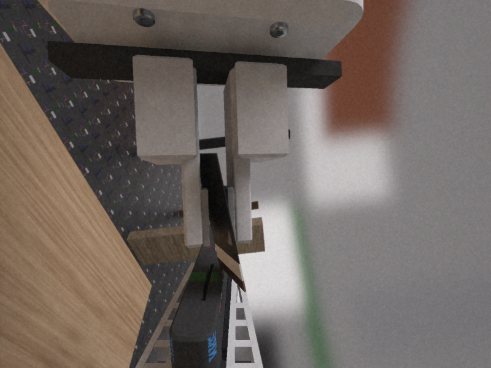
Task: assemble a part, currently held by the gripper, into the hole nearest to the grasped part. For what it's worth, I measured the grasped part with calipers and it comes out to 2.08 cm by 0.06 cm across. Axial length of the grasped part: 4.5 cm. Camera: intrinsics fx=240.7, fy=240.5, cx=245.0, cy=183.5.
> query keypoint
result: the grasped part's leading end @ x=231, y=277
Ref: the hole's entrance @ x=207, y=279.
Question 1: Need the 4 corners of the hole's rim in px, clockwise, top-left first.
x=210, y=263, x=213, y=263, x=204, y=300, x=200, y=300
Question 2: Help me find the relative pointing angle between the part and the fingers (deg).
13
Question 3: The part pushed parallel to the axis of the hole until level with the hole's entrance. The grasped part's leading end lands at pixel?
x=231, y=280
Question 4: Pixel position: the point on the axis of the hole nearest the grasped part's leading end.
x=207, y=277
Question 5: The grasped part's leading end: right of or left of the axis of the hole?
right
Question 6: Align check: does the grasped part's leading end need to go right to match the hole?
no
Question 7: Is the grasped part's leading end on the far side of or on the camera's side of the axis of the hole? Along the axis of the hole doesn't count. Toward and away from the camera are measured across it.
camera's side
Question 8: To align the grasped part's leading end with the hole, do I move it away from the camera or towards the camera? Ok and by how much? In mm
1.3 mm away
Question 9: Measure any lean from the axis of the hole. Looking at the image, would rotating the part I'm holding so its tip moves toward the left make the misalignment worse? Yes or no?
No
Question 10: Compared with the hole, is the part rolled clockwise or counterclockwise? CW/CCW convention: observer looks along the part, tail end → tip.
counterclockwise
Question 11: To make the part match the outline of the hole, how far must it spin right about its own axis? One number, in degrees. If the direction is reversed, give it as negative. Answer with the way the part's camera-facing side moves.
-29
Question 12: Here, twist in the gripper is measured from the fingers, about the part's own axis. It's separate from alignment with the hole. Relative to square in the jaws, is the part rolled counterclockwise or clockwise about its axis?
counterclockwise
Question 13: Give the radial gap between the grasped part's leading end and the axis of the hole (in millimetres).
8.5
